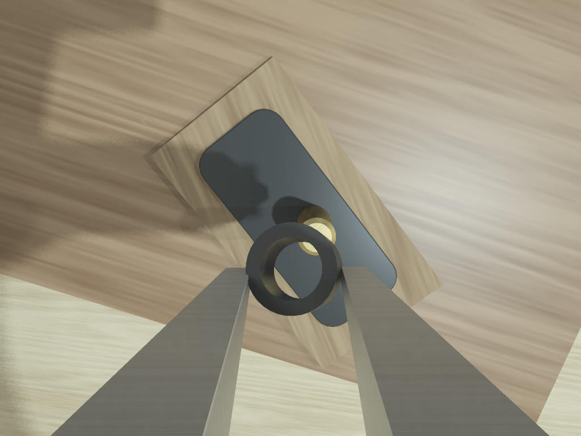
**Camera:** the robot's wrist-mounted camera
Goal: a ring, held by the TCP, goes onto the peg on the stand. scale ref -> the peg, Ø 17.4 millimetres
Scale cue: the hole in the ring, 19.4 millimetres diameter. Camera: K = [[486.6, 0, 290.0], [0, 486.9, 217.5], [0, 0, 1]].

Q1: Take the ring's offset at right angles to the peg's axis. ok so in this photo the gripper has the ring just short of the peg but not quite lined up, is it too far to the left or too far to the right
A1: too far to the left

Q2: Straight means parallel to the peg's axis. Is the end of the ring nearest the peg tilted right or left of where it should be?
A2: right

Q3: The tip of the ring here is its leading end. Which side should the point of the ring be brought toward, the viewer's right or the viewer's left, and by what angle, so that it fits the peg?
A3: The viewer's left, 10°

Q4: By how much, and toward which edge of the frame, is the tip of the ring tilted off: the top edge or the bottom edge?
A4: 18° toward the bottom edge

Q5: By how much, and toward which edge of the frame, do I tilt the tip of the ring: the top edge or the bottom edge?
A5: 18° toward the top edge
